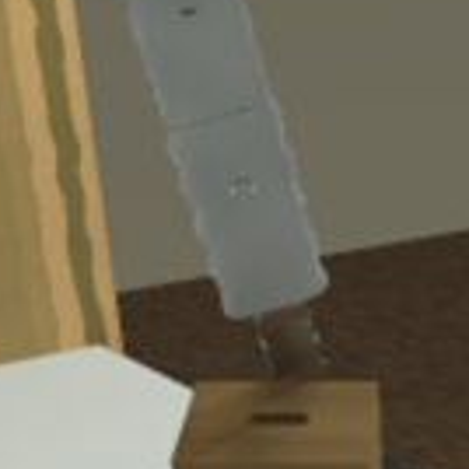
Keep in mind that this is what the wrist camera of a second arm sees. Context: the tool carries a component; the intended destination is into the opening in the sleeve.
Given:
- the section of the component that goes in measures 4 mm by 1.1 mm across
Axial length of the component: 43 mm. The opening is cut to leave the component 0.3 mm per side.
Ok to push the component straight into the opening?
Not yet. Swing the component's rear end 10° to the right and 4° further from the camera, pivoting on its tip. Twist it 17° clockwise, as seen from its rear end. Shift the component 0.0019 m to the left and 0.0061 m nearer to the camera. Then guide it straight in.
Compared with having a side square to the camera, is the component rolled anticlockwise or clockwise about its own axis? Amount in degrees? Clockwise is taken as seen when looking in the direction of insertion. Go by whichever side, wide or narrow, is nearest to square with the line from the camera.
Unclear from this view: somewhere between 6° clockwise and 22° anticlockwise. A closer look or another angle would help.
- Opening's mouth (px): (278, 419)
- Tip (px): (299, 369)
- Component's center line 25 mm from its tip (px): (197, 44)
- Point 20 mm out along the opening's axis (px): (248, 148)
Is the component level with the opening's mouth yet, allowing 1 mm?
Yes
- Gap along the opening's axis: 0.0005 m
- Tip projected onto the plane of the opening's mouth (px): (299, 374)
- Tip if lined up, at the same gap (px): (277, 413)
